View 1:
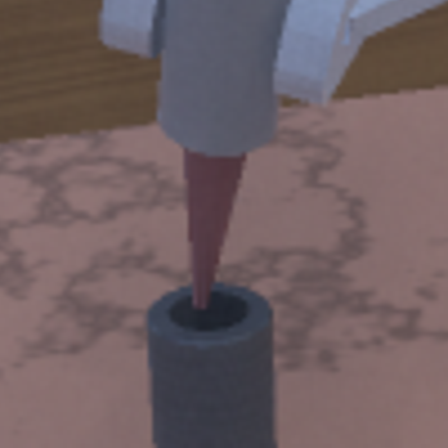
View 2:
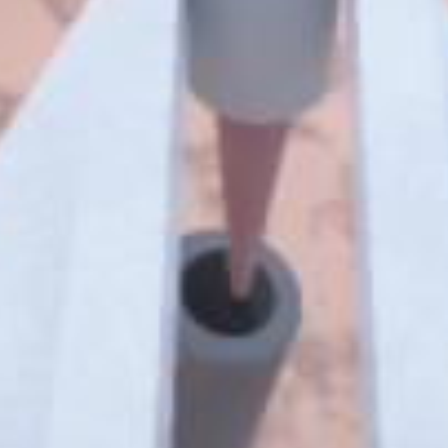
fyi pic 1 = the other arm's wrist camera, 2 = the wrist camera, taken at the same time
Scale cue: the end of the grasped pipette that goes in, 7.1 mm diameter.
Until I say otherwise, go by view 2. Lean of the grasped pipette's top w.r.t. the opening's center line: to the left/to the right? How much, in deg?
Left, 11.1°

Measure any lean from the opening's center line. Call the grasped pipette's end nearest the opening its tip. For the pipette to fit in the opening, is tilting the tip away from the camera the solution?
Yes

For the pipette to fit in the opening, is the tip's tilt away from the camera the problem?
No
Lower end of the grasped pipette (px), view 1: [200, 305]
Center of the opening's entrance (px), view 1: [209, 311]
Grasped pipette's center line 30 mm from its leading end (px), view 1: [222, 70]
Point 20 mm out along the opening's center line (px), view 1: [201, 139]
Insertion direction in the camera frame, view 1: [-0.02, 0.90, 0.43]
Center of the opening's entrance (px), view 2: [227, 292]
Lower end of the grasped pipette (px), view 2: [239, 291]
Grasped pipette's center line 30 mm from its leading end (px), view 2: [261, 11]
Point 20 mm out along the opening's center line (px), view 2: [280, 144]
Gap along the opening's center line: 0.5 mm
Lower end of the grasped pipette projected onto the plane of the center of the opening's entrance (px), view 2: [238, 295]
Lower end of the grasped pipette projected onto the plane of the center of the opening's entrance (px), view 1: [200, 309]

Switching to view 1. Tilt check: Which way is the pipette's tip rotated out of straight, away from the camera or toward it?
The tip is rotated 11.0° away from the camera.
